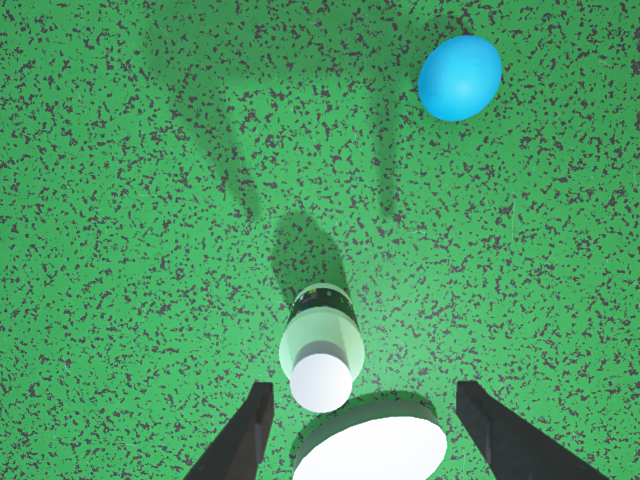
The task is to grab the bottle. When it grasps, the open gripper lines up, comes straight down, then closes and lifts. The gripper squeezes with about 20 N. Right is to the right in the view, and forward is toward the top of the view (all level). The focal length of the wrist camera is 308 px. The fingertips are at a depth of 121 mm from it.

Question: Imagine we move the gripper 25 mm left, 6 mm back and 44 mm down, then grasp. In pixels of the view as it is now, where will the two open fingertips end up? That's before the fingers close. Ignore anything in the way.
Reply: (242, 360) and (374, 359)

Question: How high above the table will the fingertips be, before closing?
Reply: 70 mm

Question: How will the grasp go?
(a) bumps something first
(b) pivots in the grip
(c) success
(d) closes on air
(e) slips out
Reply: c

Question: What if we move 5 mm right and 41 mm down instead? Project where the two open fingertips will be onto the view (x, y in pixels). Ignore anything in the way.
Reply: (297, 351) and (433, 350)

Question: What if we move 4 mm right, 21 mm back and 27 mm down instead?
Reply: (291, 406) and (438, 405)
